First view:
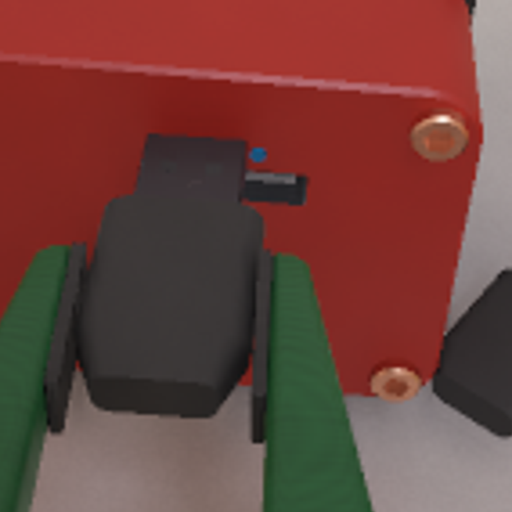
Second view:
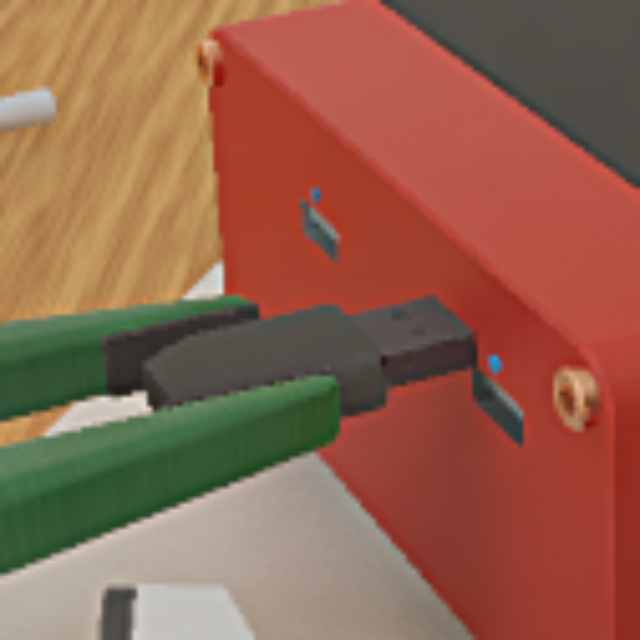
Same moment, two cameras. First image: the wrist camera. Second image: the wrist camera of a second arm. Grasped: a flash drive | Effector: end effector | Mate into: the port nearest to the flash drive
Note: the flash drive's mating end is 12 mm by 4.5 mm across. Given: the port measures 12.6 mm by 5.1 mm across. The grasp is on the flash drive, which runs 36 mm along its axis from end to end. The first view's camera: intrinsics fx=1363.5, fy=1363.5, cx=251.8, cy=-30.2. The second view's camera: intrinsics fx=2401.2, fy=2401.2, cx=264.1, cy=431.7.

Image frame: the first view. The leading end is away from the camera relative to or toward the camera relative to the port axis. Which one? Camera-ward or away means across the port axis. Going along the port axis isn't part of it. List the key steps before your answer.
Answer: The first view: leading end at (197, 149), port at (255, 186)
The second view: leading end at (455, 330), port at (497, 404)
Let g be the gap along the axis, d the offset away from the first view's camera, and s the offset to the right in the first view
s ≈ -7.5 mm
In the first view it looks -3.7 mm out along the axis: 0.68 g + 0.73 d + 0.02 s = -3.7
In the second view it looks -9.5 mm across the axis (down is positive): 0.83 d + 0.56 s = -9.5
Solving: g = 1.6 mm, d = -6.4 mm
Final answer: toward

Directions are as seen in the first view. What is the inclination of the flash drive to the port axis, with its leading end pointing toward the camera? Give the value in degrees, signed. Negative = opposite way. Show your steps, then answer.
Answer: If it were straight, the flash drive would be seen about 42° from end-on
It's seen about 43° from end-on
Its back end leans 43 - 42 = 1° away from the camera, so its leading end points toward the camera
Final answer: +1

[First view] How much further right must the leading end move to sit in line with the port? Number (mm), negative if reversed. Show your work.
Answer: Leading end at (197, 149), port at (255, 186)
Gap along the axis ≈ 1.6 mm
Pushed straight in, it lands at (198, 140)
Its miss has a component of 61.7 px left
Scale that way ≈ 8.22 px/mm
Offset = 61.7 / 8.22 = 7.5 mm
Final answer: +7.5
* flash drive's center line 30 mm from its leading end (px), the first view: (162, 349)
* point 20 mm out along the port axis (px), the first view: (244, 310)
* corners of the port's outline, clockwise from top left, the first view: (205, 166), (308, 175), (305, 206), (203, 197)
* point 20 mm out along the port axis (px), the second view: (335, 446)
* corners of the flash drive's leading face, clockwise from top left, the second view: (433, 293), (476, 332), (478, 367), (436, 328)
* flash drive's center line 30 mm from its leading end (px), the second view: (209, 390)
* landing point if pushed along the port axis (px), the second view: (468, 327)
